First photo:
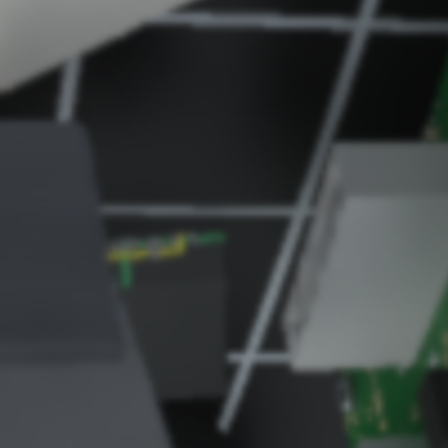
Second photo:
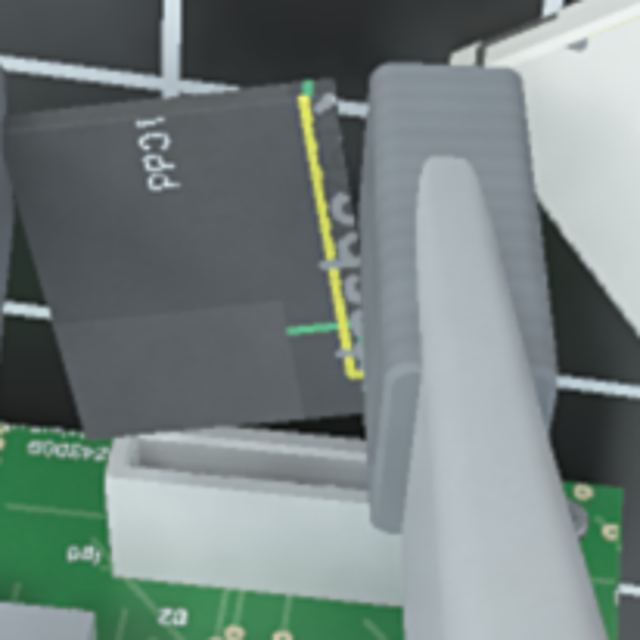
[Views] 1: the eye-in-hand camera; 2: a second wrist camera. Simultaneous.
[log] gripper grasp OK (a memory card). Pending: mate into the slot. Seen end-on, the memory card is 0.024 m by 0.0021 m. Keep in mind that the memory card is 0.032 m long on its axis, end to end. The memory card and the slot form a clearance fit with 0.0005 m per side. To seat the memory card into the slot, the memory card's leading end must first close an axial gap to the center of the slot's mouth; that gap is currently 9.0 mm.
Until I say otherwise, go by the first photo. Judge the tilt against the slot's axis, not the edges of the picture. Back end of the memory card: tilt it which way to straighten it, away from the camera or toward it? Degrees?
Toward the camera, 9°
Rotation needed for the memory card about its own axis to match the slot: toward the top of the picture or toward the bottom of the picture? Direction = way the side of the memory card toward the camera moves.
Down
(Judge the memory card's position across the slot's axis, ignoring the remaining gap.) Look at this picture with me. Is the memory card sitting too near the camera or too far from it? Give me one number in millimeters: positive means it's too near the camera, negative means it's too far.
-0.7 mm
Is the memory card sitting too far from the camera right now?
Yes
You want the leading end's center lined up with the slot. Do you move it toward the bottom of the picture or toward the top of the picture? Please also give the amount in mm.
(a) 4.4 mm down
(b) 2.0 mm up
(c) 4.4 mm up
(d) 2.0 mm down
c
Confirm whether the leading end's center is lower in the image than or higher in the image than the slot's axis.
Lower
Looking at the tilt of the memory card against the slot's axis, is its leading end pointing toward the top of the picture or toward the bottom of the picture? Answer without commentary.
Up
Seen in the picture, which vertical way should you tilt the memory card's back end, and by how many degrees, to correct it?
Up, 3°
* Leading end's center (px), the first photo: (227, 309)
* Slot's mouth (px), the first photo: (312, 264)
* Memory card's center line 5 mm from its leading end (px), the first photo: (178, 313)
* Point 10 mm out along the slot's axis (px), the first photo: (217, 266)
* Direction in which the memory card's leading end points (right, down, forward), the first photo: [0.98, -0.09, -0.18]
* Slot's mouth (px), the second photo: (280, 463)
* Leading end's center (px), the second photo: (236, 418)
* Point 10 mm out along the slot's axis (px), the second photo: (280, 384)
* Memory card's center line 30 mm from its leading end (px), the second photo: (169, 126)
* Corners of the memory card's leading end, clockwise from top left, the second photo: (89, 423), (384, 393), (385, 412), (87, 442)
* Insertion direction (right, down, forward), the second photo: [-0.03, 0.70, 0.71]
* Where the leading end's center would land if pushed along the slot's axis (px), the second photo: (237, 488)
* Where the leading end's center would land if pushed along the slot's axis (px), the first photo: (312, 307)
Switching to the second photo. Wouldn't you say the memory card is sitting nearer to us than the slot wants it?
Yes
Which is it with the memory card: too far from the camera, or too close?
Too close to the camera, 2.6 mm.
